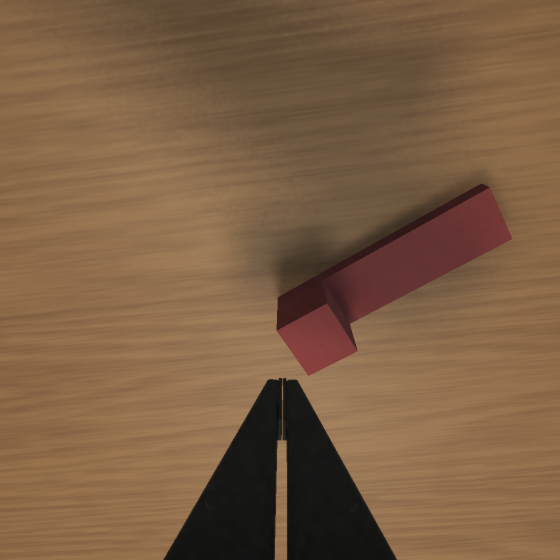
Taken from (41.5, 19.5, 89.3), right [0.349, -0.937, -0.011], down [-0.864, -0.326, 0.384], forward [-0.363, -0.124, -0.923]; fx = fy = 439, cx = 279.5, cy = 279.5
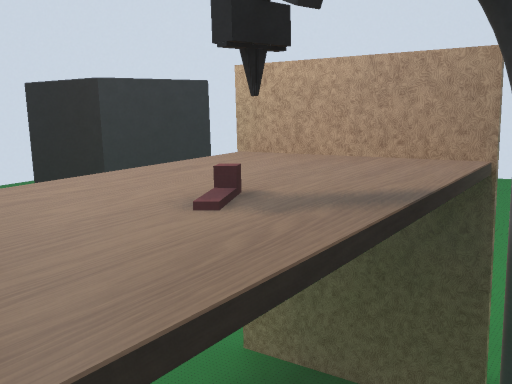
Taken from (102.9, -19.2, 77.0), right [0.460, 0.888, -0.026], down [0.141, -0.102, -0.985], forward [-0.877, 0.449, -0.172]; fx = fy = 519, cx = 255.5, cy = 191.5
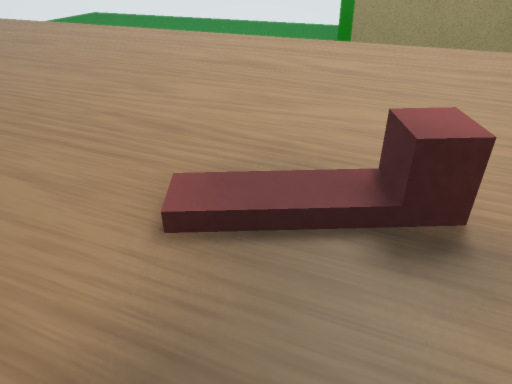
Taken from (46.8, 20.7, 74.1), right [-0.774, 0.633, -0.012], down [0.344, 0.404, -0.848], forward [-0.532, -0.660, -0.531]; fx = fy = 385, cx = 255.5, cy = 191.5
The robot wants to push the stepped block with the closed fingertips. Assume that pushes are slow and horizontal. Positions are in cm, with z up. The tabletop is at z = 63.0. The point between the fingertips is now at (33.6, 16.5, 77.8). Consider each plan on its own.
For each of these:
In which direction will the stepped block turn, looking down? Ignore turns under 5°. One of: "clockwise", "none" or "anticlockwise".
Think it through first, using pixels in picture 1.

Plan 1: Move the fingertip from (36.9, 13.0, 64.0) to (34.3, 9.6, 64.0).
Center of mass: (361, 291)
Path: (359, 218) to (391, 275)
Looking along the push, its line passes 2.1 cm left of the center of mass.
Pushing on the left turns it clockwise.
Answer: clockwise

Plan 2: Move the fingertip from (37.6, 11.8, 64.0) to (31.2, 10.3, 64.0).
Center of mass: (361, 291)
Path: (383, 215) to (360, 313)
Looking along the push, its line passes 0.4 cm left of the center of mass.
The fingertip meets that side 40° from head-on, so it slides along it, and the force ends up left of the center of mass.
That turns it clockwise.
Answer: clockwise

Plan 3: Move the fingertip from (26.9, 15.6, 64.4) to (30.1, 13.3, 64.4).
Center of mass: (361, 291)
Path: (261, 345) to (312, 316)
Looking along the push, its line passes 0.1 cm left of the center of mass.
That leaves almost no lever to turn it.
Answer: none

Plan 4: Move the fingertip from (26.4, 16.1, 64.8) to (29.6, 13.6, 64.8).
Center of mass: (361, 291)
Path: (250, 352) to (305, 323)
The line of the push goes through the center of mass.
That leaves almost no lever to turn it.
Answer: none

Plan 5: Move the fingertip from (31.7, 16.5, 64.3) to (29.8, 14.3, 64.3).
Center of mass: (361, 291)
Path: (273, 277) to (296, 314)
Looking along the push, its line passes 4.3 cm right of the center of mass.
Pushing on the right turns it counterclockwise.
Answer: anticlockwise

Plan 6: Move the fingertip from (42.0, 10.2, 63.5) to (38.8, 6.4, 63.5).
Center of mass: (361, 291)
Path: (442, 151) to (472, 225)
Looking along the push, its line passes 7.7 cm left of the center of mass.
Pushing on the left turns it clockwise.
Answer: clockwise

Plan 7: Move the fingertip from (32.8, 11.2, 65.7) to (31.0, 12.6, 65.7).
Center of mass: (361, 291)
Path: (363, 300) to (330, 317)
The line of the push goes through the center of mass.
That leaves almost no lever to turn it.
Answer: none

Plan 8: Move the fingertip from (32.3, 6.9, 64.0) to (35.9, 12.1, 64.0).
Center of mass: (361, 291)
Path: (417, 316) to (365, 239)
Looking along the push, its line passes 2.0 cm right of the center of mass.
Pushing on the right turns it counterclockwise.
Answer: anticlockwise
